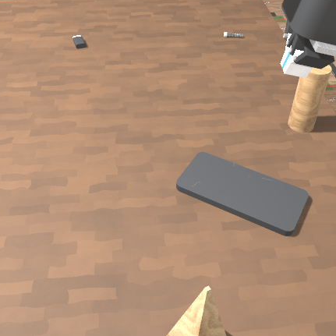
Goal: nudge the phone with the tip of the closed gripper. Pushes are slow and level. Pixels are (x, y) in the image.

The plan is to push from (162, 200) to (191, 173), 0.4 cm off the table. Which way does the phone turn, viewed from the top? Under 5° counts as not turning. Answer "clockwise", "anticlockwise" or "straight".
clockwise
